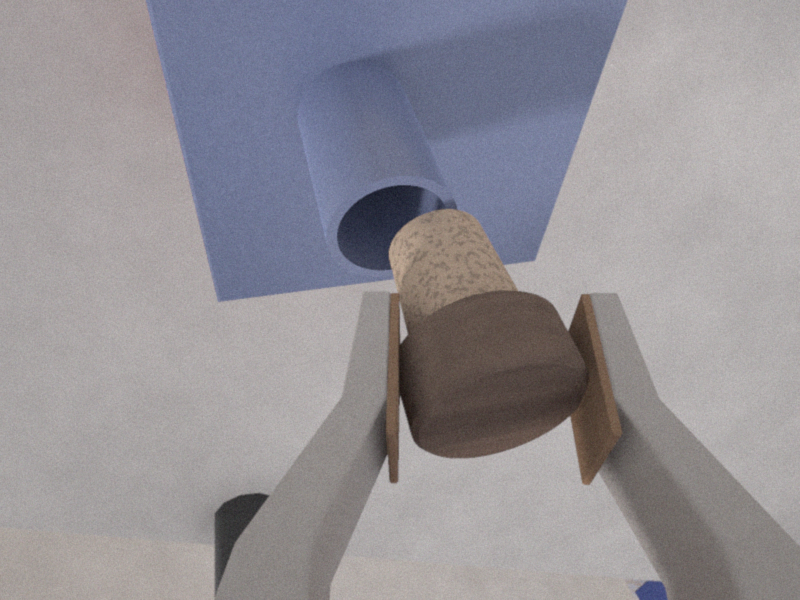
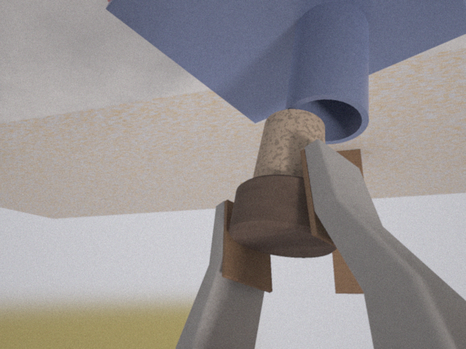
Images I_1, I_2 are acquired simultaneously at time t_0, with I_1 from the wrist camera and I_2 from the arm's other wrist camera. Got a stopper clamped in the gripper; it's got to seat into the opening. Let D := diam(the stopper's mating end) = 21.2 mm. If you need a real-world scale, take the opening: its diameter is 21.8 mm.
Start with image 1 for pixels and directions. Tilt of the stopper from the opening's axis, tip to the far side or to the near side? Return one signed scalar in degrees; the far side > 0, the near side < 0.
0
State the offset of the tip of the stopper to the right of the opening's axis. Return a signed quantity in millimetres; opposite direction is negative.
6.7
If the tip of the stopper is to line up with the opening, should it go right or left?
left
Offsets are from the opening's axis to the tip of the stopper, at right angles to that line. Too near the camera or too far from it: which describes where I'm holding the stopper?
Too far from it.
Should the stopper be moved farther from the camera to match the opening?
No
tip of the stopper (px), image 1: (436, 246)
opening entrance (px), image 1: (393, 230)
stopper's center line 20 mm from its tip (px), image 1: (467, 324)
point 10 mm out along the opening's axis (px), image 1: (406, 268)
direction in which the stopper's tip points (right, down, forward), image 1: [-0.24, -0.75, 0.62]
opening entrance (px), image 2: (325, 122)
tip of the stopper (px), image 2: (294, 127)
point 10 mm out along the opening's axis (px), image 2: (323, 149)
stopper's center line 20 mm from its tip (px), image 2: (288, 183)
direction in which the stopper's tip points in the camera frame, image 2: [0.16, -0.88, 0.44]
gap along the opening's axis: 1.5 mm
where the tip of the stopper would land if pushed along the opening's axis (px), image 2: (294, 123)
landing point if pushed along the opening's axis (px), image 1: (434, 241)
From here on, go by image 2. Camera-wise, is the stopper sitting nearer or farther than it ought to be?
farther
